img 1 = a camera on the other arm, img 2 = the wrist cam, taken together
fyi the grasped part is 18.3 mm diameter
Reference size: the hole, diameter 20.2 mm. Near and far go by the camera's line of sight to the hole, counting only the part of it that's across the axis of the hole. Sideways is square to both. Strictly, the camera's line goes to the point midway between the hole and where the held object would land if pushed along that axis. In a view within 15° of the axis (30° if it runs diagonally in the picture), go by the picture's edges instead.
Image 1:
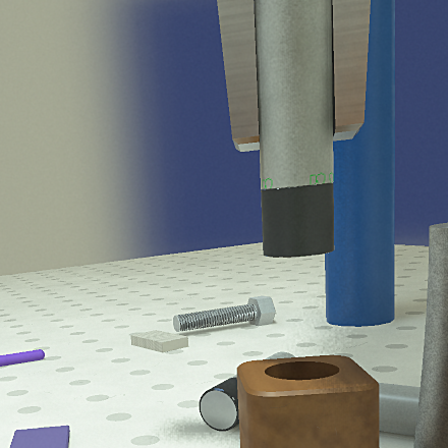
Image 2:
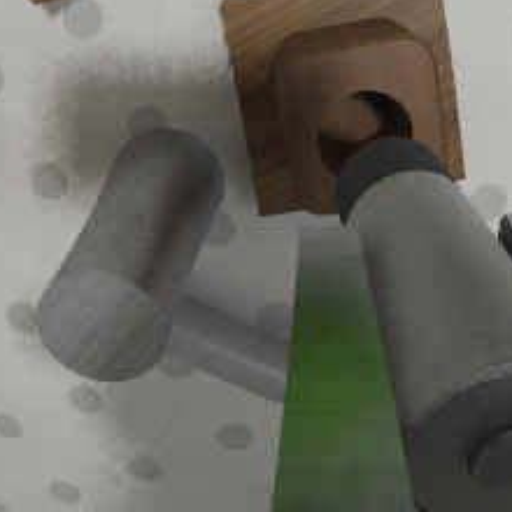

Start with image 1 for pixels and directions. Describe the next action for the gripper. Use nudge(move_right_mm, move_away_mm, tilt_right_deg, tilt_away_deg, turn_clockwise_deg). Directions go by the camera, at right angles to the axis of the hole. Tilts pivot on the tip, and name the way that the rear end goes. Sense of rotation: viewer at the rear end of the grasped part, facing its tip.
nudge(0.0, 0.5, 0, 0, 0)
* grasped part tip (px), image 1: (298, 253)
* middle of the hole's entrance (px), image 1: (301, 370)
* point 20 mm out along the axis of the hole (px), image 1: (299, 299)
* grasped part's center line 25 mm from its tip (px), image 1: (295, 157)
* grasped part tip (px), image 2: (391, 189)
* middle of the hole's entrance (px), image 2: (365, 137)
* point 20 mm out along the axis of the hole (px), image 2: (379, 167)
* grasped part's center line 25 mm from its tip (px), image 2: (419, 253)
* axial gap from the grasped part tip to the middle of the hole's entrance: 32.7 mm
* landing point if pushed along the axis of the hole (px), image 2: (365, 135)
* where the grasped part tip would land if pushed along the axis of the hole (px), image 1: (301, 370)
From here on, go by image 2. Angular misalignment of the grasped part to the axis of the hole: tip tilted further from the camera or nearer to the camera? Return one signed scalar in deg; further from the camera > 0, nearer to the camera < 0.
0
